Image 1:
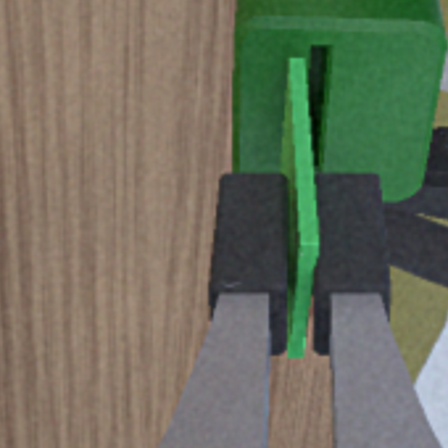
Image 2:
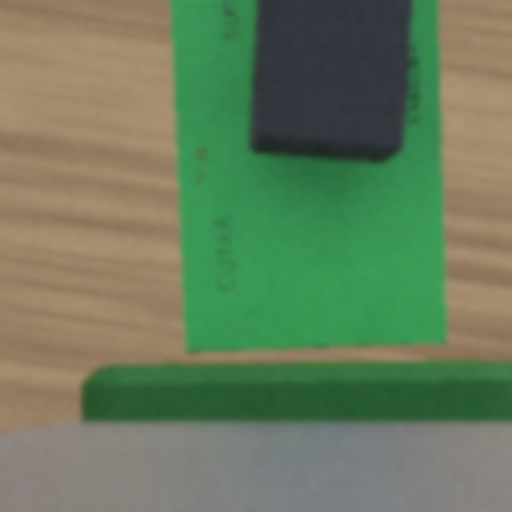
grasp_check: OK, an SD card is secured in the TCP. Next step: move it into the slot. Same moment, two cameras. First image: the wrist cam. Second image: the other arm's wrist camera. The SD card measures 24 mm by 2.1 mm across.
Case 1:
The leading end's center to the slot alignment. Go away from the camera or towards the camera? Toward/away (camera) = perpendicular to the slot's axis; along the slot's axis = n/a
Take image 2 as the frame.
Towards

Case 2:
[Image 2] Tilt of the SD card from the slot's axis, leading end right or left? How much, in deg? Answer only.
1 degree right

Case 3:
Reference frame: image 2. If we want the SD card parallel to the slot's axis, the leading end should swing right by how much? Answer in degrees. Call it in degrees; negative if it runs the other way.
-1

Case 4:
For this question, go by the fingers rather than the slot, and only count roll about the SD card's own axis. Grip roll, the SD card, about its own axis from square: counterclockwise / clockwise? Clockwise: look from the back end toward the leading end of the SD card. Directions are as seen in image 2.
Clockwise

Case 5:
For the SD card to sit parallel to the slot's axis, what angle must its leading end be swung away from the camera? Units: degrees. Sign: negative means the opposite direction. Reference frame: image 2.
-3

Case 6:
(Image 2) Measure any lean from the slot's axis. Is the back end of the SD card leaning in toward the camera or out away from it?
toward
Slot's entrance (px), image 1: [314, 112]
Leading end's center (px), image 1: [291, 118]
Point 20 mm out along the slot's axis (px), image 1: [316, 216]
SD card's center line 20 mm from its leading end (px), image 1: [297, 226]
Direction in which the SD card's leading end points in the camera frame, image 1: [-0.05, -0.64, 0.77]
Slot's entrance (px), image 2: [318, 362]
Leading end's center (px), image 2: [315, 347]
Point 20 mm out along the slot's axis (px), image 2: [316, 139]
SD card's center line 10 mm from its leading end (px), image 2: [312, 238]
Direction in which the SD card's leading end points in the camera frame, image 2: [0.03, 0.99, 0.12]
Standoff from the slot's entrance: 0.13 cm
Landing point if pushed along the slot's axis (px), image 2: [316, 362]
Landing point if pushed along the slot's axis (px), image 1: [291, 111]
